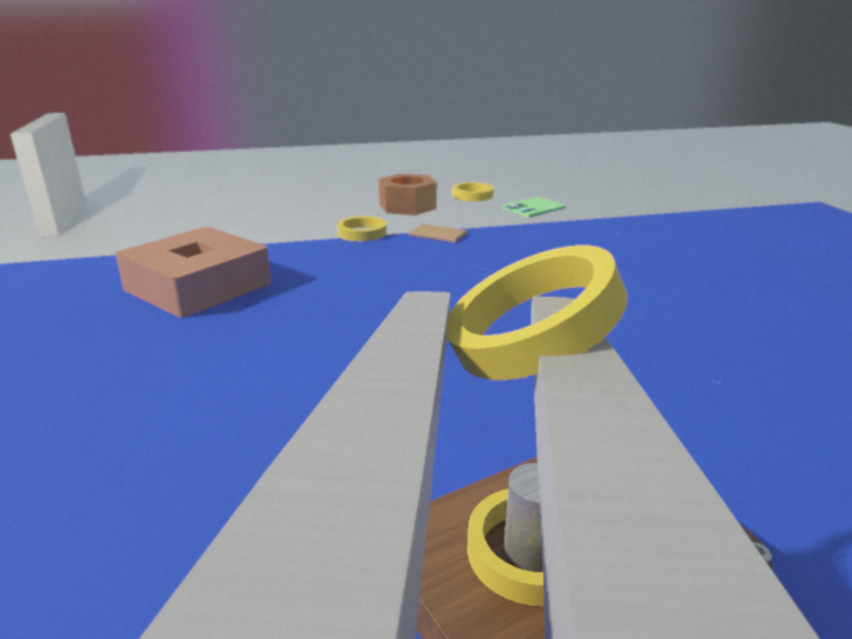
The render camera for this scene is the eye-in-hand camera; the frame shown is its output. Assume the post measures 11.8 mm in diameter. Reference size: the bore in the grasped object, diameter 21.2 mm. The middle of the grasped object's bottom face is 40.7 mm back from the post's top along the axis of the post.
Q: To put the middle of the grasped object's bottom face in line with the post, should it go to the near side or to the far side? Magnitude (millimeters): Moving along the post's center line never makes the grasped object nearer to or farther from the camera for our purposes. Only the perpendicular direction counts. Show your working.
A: Lower end at [540, 325], post at [538, 482]
Gap along the axis ≈ 40.7 mm
Pushed straight on, it lands at [522, 525]
Its miss has a component of 44.8 px to the near side
Scale that way ≈ 3.62 px/mm
Offset = 44.8 / 3.62 = 12.4 mm
Answer: 12.4 mm to the far side
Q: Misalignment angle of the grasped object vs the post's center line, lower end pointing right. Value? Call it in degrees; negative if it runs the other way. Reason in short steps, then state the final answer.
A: Lower end at [540, 325]
10 mm back along its center line: [514, 270]
If it were straight, that would be at [546, 264]
The difference has a component of 30.7 px left
At about 6.87 px/mm, that's 30.7 / 6.87 = 4.5 mm
Its tail end leans asin(4.5 / 10) = 27° that way, so its lower end points right
Answer: +27
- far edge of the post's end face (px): [540, 463]
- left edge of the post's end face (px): [509, 478]
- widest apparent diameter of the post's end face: 60 px
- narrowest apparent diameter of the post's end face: 39 px
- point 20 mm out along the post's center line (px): [547, 397]
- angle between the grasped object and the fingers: 96°
